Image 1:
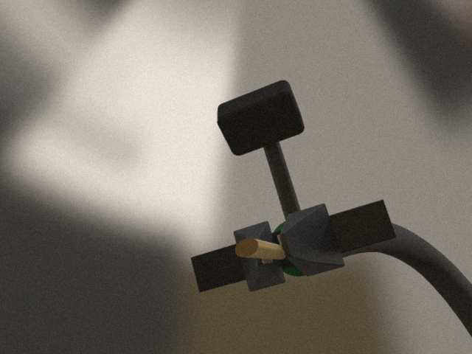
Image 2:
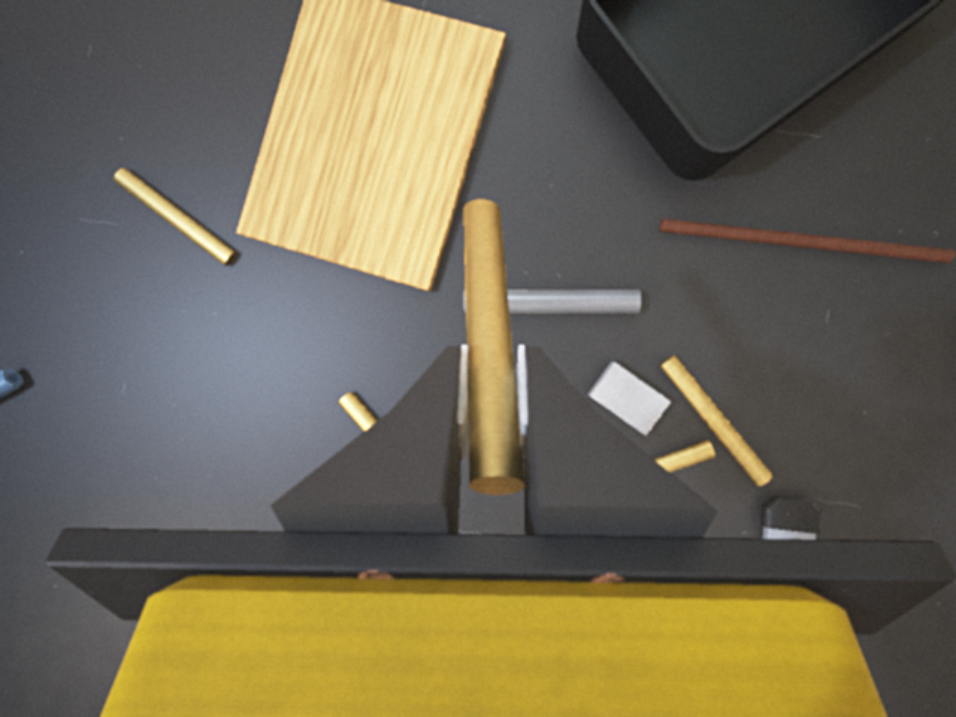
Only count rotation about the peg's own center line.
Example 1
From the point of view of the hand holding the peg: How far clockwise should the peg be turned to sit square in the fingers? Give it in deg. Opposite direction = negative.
-9
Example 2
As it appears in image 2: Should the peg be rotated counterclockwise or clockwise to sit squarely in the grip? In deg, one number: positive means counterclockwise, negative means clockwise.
+9
